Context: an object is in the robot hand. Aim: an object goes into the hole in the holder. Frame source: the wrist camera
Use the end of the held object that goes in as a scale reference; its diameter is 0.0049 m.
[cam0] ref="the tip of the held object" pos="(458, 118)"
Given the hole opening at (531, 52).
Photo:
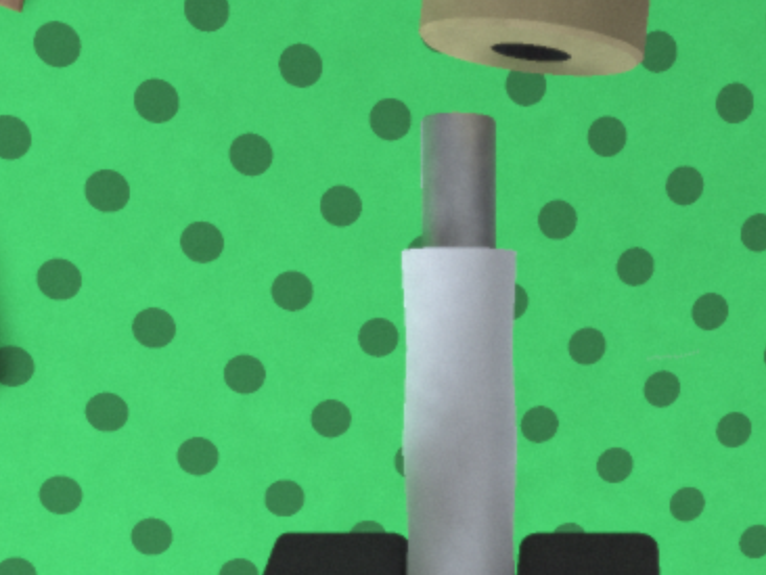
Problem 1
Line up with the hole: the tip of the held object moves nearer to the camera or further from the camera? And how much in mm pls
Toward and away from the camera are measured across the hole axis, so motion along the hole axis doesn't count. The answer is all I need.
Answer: nearer, 1.3 mm
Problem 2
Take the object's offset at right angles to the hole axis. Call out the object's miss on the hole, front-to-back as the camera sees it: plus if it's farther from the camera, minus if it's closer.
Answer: +1.3 mm
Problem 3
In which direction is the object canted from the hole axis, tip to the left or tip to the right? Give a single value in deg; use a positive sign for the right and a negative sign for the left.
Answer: -6
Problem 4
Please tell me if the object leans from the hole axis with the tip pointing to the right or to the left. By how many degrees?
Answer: left, 6°
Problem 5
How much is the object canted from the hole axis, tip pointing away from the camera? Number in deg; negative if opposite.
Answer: 1
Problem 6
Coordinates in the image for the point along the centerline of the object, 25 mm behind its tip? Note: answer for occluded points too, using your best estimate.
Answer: (460, 497)
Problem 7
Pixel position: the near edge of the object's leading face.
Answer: (458, 112)
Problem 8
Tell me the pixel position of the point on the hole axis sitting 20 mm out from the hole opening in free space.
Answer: (498, 359)
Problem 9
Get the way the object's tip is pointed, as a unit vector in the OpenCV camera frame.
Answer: [0.00, -1.00, -0.04]
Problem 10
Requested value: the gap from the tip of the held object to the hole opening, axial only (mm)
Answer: 4.6 mm
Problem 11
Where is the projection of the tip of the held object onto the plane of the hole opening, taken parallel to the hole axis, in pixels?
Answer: (465, 48)
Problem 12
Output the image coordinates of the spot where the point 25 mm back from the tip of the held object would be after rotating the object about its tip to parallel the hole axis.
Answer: (419, 494)
